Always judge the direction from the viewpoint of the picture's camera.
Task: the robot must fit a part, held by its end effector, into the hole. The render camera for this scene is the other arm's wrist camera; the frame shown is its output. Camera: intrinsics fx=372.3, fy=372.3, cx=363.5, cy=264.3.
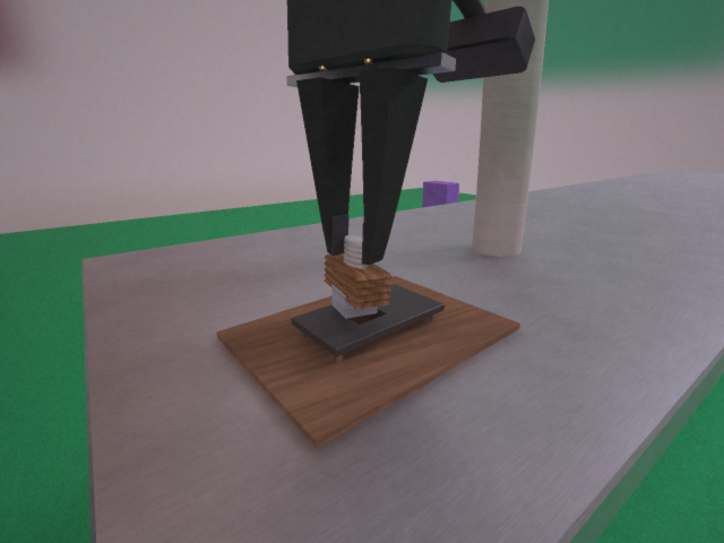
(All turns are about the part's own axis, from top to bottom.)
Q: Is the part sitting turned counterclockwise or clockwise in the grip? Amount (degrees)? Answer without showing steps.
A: Clockwise, 24 degrees

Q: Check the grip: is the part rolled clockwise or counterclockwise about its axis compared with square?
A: Clockwise
